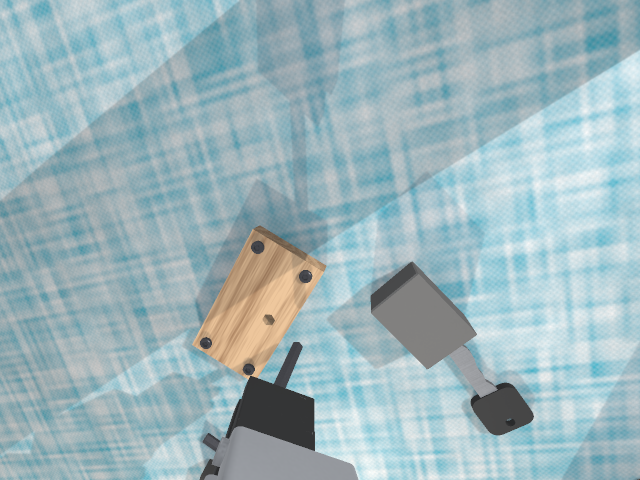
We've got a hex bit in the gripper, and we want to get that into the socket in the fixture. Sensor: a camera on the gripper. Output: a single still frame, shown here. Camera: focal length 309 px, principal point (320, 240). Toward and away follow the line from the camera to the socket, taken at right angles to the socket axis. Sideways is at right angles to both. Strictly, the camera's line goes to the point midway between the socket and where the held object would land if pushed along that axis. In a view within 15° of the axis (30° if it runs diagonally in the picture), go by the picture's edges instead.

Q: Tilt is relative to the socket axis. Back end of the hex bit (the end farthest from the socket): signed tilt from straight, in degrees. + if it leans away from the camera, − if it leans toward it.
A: 7°
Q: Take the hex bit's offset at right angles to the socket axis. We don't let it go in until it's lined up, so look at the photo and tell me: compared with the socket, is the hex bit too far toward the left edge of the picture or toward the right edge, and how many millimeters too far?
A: Toward the right edge, 16.0 mm
